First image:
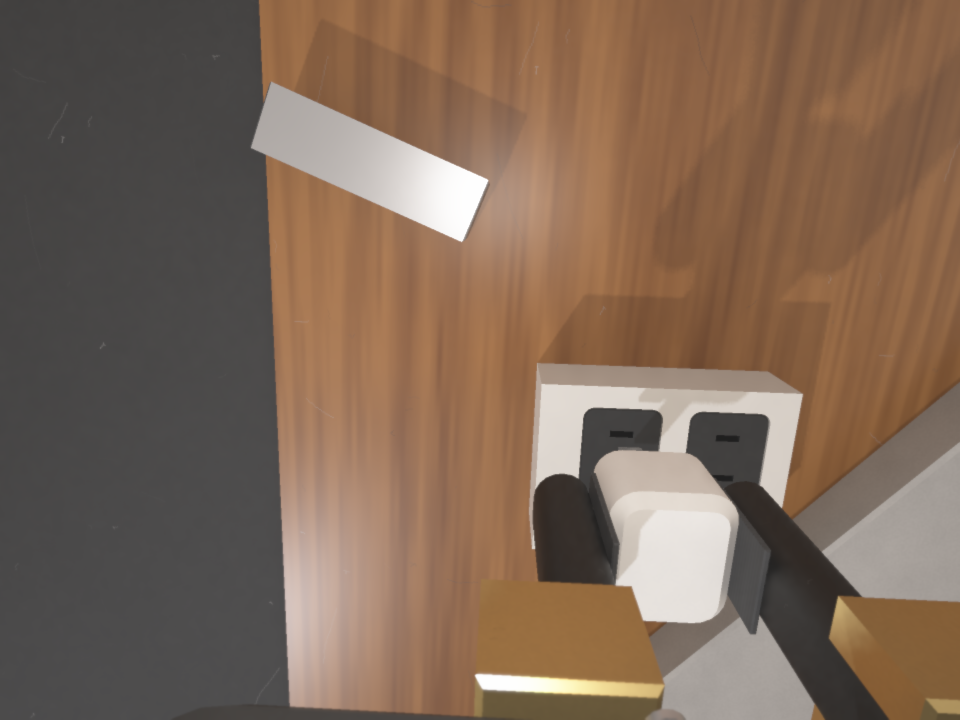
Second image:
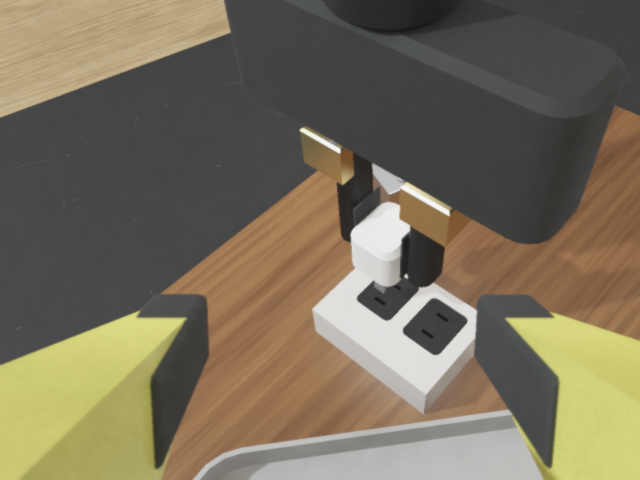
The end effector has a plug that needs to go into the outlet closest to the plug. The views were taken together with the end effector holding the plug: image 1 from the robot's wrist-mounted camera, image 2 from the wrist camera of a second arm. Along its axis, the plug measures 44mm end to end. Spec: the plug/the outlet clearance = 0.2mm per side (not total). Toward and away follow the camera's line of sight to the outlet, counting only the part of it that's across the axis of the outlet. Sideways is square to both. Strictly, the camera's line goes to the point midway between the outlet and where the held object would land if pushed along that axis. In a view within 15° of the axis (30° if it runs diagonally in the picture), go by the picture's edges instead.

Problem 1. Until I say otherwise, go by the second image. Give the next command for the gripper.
It's lined up and straight, so push it straight in.
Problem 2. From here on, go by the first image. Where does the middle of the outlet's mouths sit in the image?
(619, 454)
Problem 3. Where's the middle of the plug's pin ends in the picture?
(626, 470)
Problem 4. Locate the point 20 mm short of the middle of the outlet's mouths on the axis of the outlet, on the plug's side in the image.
(634, 486)
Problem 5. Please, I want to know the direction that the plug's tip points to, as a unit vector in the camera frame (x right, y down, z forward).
[0.04, -0.26, 0.96]
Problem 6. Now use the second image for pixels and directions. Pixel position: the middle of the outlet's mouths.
(387, 293)
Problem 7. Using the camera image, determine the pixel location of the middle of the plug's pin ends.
(387, 282)
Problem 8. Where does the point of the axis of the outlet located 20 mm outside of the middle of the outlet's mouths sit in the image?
(388, 271)
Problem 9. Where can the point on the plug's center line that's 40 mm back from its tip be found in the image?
(388, 233)
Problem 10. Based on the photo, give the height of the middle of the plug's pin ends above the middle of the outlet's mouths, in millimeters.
10.6 mm
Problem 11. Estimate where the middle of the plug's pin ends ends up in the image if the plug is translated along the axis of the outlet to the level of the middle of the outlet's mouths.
(387, 293)
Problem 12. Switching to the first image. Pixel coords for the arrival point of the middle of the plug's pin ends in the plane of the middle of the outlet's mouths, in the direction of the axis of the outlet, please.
(619, 454)
